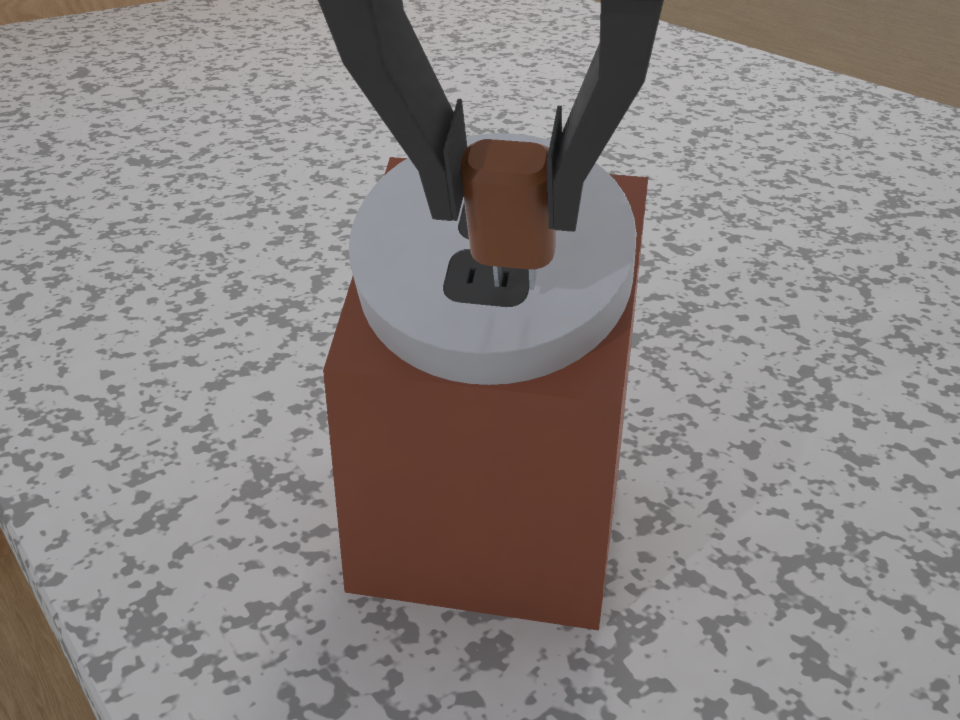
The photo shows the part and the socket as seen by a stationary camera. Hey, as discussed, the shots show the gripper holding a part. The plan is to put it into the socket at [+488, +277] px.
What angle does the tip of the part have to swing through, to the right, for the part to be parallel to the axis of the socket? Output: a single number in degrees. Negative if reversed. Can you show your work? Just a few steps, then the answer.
Tip at (515, 281)
50 mm back along its center line: (509, 185)
If it were straight, that would be at (509, 185)
The difference has a component of 0.0 px to the right
At about 3.13 px/mm, that's 0.0 / 3.13 = 0.0 mm
Its back end leans asin(0.0 / 50) = 0° that way
So: 0
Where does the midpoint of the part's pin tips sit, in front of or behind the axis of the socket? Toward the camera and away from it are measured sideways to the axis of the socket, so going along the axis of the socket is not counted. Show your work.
Tip at (515, 281), socket at (488, 277)
Gap along the axis ≈ 5.1 mm
Pushed straight in, it lands at (516, 290)
Its miss has a component of 15.7 px toward the viewer
Scale that way ≈ 2.15 px/mm
Offset = 15.7 / 2.15 = 7.3 mm
So: In front
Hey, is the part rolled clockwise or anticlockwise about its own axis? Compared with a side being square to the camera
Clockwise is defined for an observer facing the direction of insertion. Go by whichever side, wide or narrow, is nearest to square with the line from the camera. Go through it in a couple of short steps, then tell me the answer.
Across its tip, its midline runs from (496, 280) to (535, 283)
Square to the camera, that would run from (496, 283) to (535, 280)
So it's rolled about 12° clockwise
So: Clockwise
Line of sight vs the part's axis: 38°
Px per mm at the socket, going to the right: 2.7
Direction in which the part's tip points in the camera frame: [0.07, 0.55, 0.83]
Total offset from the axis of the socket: 12.3 mm
